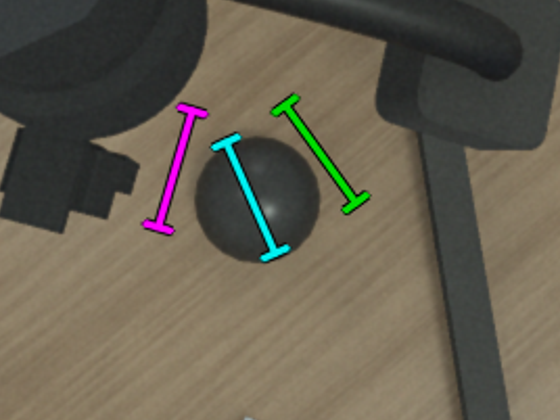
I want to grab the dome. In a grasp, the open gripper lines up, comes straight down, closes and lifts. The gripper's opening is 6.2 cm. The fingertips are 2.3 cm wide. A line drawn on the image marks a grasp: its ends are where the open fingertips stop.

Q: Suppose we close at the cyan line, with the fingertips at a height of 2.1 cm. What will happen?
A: It slips out of the fingers as they lift.
